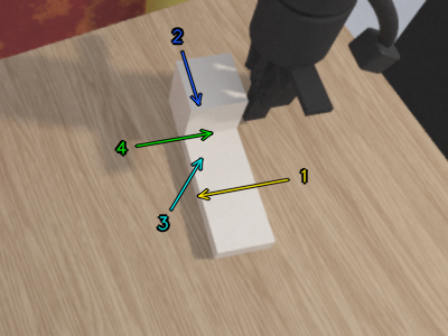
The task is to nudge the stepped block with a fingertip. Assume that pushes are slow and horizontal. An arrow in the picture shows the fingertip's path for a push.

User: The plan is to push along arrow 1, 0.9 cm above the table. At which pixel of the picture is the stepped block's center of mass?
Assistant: (212, 133)

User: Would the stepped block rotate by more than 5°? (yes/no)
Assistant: yes
